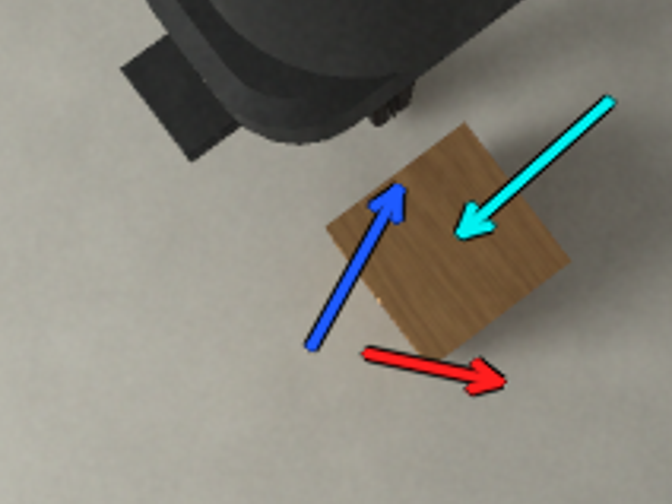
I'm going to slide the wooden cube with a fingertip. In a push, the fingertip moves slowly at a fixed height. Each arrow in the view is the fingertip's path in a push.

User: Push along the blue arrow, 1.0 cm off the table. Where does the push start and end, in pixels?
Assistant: From (311, 345) to (397, 190)

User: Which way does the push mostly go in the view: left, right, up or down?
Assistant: up

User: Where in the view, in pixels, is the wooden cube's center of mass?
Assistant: (445, 252)

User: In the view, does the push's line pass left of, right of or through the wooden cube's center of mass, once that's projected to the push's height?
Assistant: Left of it

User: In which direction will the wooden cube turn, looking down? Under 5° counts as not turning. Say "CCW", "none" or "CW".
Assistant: CW
